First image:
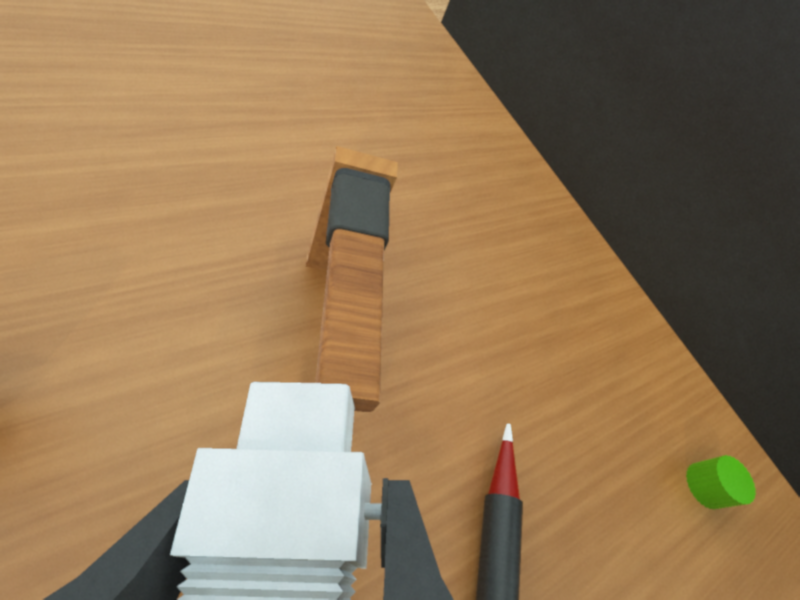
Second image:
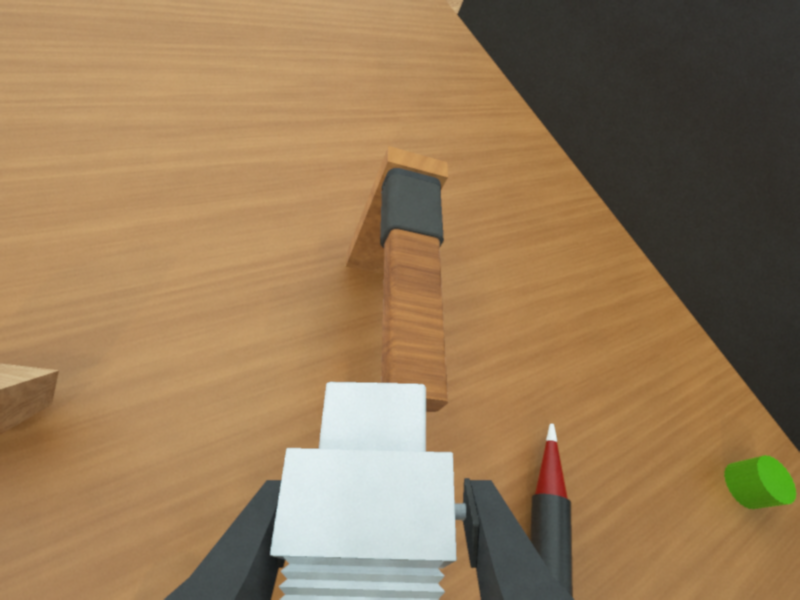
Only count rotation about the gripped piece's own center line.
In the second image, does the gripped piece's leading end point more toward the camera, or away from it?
away

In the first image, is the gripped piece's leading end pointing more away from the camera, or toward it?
away

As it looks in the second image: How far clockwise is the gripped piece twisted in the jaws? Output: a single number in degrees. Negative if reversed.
0
